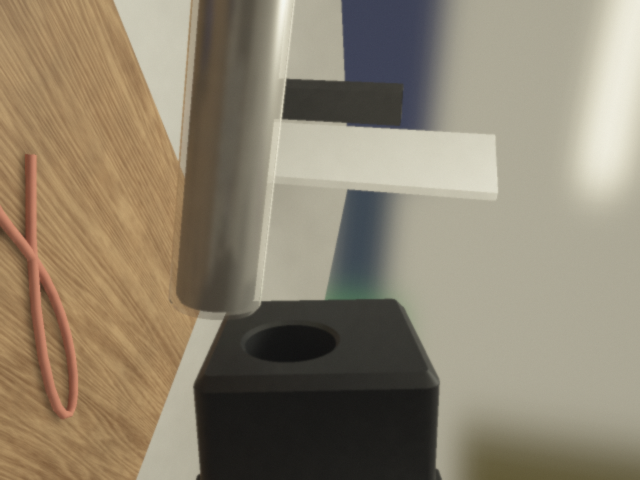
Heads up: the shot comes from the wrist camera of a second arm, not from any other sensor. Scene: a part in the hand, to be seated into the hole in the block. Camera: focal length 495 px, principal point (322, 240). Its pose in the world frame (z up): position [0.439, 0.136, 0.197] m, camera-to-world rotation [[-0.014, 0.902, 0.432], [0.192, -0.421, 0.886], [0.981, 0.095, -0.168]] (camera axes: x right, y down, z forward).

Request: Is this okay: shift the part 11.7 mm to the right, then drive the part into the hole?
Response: Not yet. Tilt the part's back end 8 degrees to the left, pivoting on its tip. Then make that move, and push it straight in.
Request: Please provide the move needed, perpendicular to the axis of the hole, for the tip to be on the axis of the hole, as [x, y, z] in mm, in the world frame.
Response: [0.1, 4.2, 11.0]
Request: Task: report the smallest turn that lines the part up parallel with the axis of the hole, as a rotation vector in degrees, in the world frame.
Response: [-2, -7, 4]
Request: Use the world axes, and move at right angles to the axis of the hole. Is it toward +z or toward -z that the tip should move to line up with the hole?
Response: +z
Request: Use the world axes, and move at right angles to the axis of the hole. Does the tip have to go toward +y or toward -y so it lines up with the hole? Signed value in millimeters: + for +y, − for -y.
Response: 4.2
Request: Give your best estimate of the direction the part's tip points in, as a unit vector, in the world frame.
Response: [0.96, -0.27, -0.07]
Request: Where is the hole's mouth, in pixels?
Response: (290, 339)
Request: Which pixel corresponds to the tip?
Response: (214, 305)
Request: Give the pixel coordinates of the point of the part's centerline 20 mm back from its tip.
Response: (226, 177)
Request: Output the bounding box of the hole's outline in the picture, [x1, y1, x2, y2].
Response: [244, 321, 336, 360]
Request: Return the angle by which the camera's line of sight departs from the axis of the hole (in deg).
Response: 65 degrees
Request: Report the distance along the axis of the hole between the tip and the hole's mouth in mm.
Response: 6.8 mm
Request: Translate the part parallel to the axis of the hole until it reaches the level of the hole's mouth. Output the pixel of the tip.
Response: (217, 345)
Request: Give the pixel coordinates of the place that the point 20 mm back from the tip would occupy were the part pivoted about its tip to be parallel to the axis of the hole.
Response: (206, 177)
